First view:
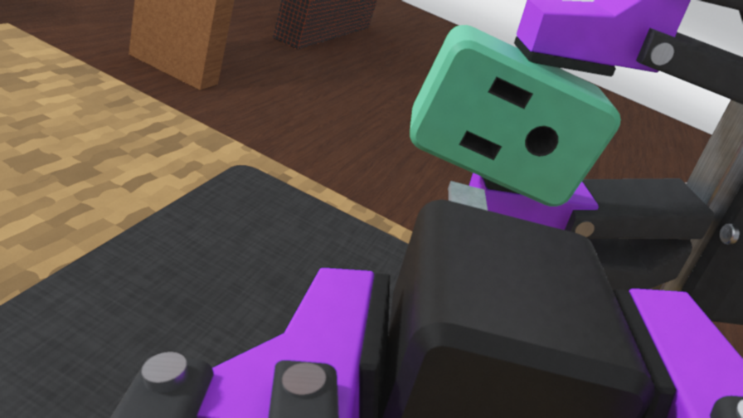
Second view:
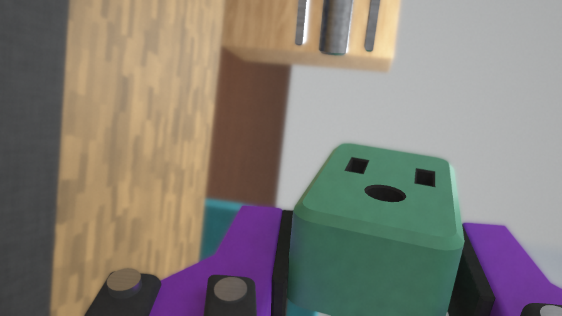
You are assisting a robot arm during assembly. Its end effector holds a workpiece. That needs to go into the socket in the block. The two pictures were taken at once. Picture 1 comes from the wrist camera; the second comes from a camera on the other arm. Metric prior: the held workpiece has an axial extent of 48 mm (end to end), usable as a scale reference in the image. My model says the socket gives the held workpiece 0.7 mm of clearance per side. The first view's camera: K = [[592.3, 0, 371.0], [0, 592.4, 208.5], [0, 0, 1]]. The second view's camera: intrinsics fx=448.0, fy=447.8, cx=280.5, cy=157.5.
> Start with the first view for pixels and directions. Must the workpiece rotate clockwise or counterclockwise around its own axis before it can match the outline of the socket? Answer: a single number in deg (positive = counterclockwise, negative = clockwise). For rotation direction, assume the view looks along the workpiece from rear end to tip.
-10

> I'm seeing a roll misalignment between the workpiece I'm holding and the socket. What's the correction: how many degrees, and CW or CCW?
10° CW

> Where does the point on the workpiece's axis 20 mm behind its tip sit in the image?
[490, 286]

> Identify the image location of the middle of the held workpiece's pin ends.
[482, 224]

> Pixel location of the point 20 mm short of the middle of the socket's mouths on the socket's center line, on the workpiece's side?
[529, 169]

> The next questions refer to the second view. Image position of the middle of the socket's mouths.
[388, 180]

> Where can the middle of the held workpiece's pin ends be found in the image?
[333, 50]

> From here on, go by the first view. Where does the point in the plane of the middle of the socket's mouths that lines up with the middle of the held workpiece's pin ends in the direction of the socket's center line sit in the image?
[475, 176]

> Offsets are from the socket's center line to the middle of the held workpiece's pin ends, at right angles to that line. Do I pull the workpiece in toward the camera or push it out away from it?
Pull it in toward the camera, 8.3 mm.

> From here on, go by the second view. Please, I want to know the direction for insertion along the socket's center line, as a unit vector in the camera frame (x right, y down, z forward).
[-0.07, 0.94, 0.34]

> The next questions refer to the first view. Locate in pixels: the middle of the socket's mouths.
[516, 129]

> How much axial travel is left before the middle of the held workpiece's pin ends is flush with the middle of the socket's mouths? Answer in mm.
21.4 mm

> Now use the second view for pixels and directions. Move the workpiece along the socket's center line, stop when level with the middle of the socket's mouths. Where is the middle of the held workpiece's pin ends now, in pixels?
[320, 163]

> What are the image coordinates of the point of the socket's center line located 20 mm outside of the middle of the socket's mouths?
[407, 68]

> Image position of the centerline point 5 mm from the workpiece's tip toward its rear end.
[336, 20]
